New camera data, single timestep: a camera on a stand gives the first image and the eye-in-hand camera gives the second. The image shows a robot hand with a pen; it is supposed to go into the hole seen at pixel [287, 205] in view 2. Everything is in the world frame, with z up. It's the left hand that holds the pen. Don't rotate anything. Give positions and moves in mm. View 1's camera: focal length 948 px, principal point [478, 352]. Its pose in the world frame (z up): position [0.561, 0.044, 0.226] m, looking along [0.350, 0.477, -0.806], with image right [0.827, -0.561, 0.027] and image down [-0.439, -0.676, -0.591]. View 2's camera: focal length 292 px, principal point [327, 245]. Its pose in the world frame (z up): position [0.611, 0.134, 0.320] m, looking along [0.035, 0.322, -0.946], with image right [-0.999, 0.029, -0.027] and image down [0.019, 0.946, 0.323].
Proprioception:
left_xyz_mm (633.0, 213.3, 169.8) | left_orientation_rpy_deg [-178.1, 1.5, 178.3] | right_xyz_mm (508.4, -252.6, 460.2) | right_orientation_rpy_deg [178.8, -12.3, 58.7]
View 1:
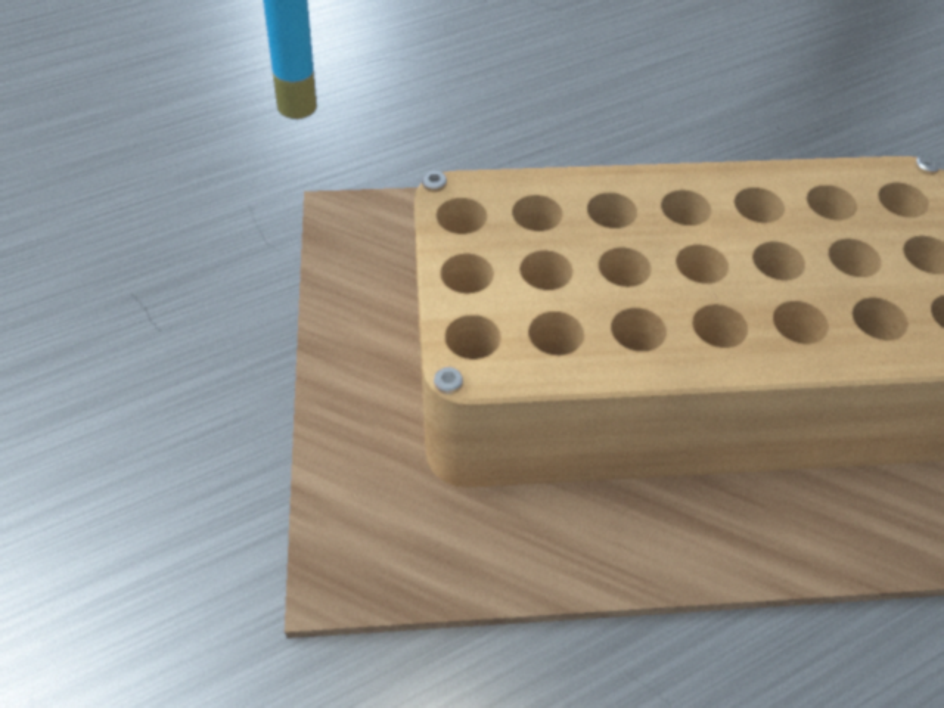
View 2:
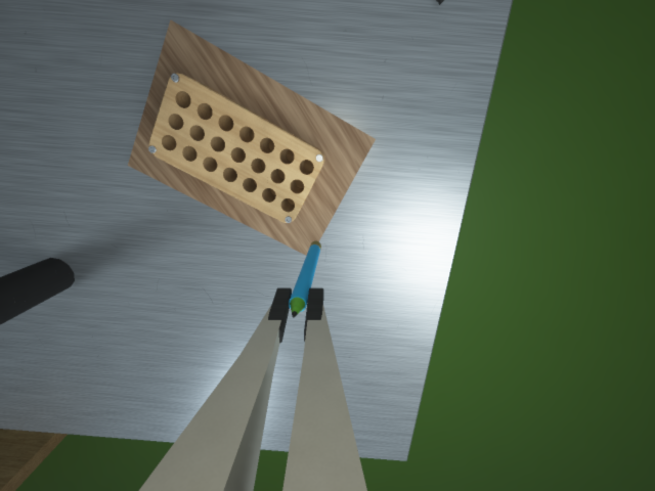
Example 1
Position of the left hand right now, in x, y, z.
(633.0, 213.3, 169.8)

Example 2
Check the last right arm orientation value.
[178.8, -12.3, 58.7]

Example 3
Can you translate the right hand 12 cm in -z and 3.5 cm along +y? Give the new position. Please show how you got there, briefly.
Now at (508.4, -252.6, 460.2)
Move by (0.0, 35.0, -120.0)
x: 508.4 + 0.0 = 508.4
y: -252.6 + 35.0 = -217.6
z: 460.2 - 120.0 = 340.2
=> (508.4, -217.6, 340.2)

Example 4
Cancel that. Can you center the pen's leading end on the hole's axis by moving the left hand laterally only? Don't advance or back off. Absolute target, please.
(659.1, 180.7, 169.8)
